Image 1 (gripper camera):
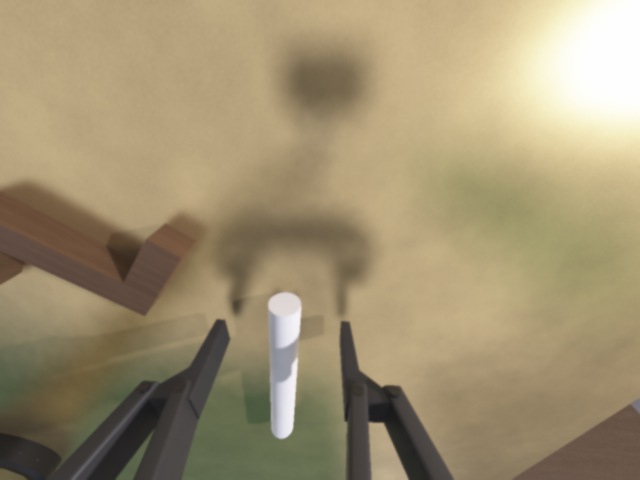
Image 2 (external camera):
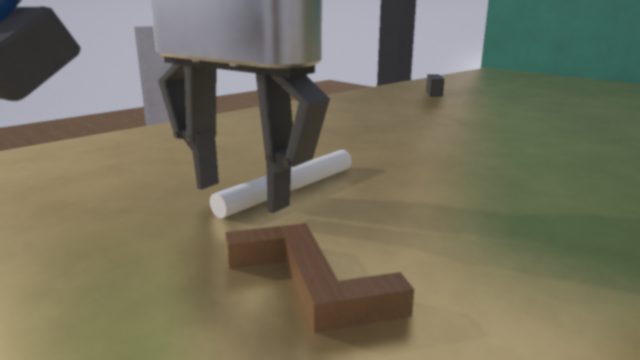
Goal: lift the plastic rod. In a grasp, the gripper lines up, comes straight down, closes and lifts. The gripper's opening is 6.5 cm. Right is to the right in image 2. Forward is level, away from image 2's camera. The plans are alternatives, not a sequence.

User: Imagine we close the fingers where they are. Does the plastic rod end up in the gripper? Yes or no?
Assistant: Yes

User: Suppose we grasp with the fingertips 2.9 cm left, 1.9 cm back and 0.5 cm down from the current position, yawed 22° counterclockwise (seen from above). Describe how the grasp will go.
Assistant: A finger catches its edge, and pushes it aside.

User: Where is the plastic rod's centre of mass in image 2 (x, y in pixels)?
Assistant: (288, 179)
